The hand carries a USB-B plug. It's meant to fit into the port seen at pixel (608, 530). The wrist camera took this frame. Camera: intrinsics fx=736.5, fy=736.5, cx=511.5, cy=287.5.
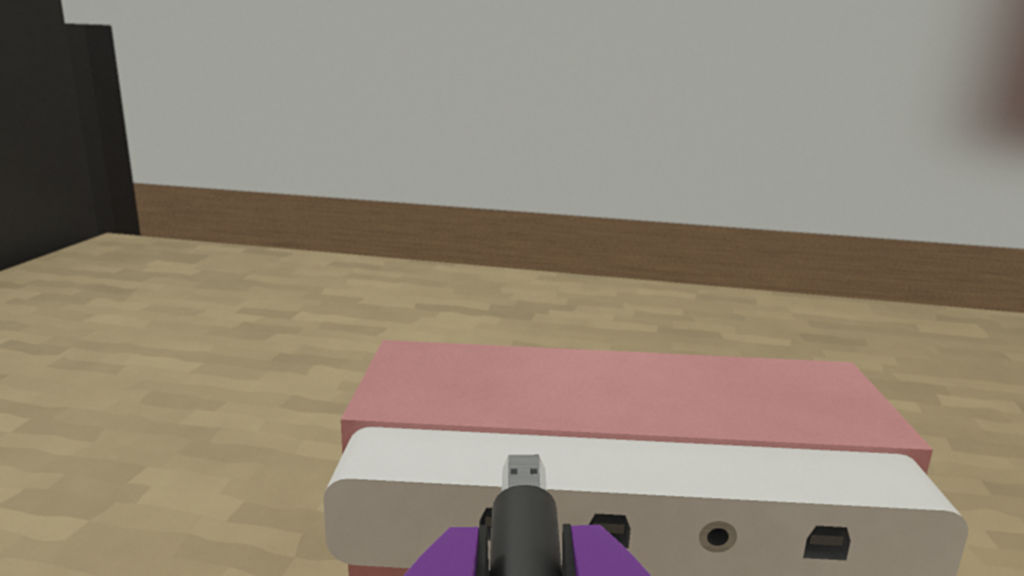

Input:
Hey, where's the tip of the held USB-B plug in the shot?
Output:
x=523, y=470
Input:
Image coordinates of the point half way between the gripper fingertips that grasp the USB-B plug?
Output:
x=525, y=569
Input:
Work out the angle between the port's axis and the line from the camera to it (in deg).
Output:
37.6°
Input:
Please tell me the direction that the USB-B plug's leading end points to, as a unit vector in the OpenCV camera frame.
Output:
[0.00, -0.34, 0.94]
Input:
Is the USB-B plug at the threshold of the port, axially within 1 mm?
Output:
no
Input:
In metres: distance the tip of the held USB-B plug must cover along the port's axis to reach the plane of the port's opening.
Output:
0.0064 m
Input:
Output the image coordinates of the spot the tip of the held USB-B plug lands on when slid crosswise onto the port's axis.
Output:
x=611, y=552
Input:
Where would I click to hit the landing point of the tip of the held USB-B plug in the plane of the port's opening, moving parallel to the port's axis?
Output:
x=524, y=452
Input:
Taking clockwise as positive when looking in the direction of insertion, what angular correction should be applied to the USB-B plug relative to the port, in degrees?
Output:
3.0°
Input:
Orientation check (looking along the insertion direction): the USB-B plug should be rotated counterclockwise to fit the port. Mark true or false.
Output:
False
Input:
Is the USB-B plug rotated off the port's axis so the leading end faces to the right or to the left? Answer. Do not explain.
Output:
left
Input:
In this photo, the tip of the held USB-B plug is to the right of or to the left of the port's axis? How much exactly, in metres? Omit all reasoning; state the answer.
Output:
left, 0.0159 m
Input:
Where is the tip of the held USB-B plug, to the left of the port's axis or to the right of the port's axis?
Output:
left
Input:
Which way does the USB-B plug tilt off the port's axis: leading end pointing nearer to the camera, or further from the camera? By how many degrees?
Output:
nearer, 1.0°
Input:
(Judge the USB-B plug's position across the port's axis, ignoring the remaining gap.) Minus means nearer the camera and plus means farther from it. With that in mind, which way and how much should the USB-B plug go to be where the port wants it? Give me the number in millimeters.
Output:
+18.8 mm
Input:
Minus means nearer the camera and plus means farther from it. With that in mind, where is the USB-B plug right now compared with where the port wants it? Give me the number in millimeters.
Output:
-18.8 mm
